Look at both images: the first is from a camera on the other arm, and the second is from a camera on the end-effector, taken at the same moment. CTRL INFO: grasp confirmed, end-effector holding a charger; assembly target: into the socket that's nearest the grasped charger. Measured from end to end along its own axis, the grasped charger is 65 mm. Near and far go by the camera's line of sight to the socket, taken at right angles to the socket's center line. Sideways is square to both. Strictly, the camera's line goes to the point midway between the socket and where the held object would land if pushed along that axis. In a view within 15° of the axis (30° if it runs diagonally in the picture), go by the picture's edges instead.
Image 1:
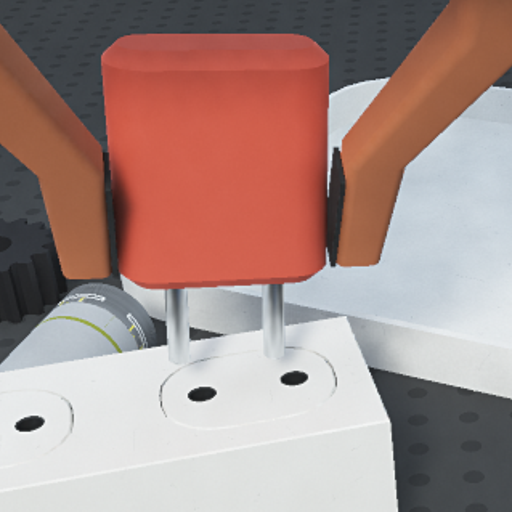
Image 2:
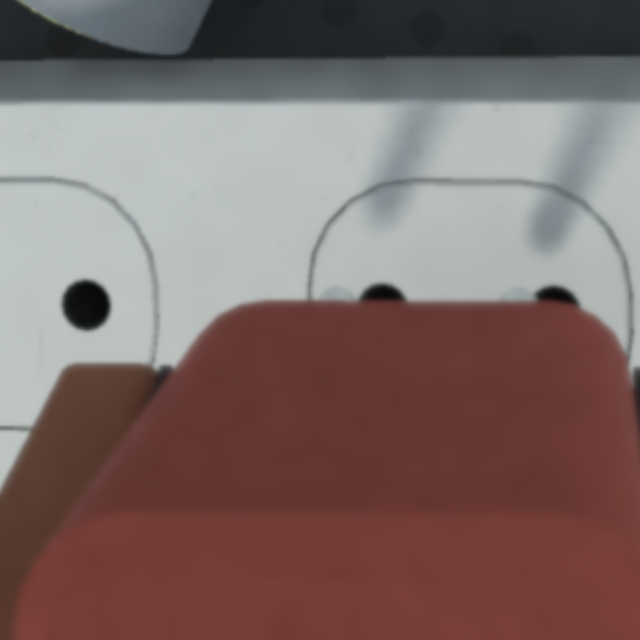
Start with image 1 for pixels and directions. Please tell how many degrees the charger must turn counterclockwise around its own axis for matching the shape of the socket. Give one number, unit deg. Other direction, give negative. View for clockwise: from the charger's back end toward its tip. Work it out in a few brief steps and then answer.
Across its tip, its midline runs from (169, 361) to (284, 354)
Matched to the socket, that would run from (169, 362) to (283, 353)
So it's rolled about 1° clockwise
=> +1

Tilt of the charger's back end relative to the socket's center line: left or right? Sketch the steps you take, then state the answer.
Tip at (227, 358)
50 mm back along its center line: (219, 121)
If it were straight, that would be at (189, 122)
The difference has a component of 29.8 px right
At about 5.52 px/mm, that's 29.8 / 5.52 = 5.4 mm
Its back end leans asin(5.4 / 50) = 6° that way, so its tip points left
=> Right

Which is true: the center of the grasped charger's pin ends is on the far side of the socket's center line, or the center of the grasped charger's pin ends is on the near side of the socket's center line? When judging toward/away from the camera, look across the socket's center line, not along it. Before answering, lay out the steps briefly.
Image 1: tip at (227, 358), socket at (248, 386)
Image 2: tip at (427, 305), socket at (468, 310)
Let g be the gap along the axis, d the offset away from image 1's camera, and s the offset to the right in image 1
s ≈ -3.3 mm
In image 1 it looks 6.3 mm out along the axis: 0.86 g + 0.51 d = 6.3
In image 2 it looks 1.5 mm out along the axis: 0.34 g - 0.85 d - 0.41 s = 1.5
Solving: g = 6.0 mm, d = 2.2 mm
=> Far side
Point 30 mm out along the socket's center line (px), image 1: (228, 254)
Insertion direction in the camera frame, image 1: [0.04, 0.83, 0.56]
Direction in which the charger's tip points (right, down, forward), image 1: [-0.07, 0.84, 0.54]
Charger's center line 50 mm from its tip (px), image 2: (366, 537)
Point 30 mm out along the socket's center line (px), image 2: (412, 417)
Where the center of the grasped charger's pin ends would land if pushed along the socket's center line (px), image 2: (438, 288)
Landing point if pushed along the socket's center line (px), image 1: (231, 383)
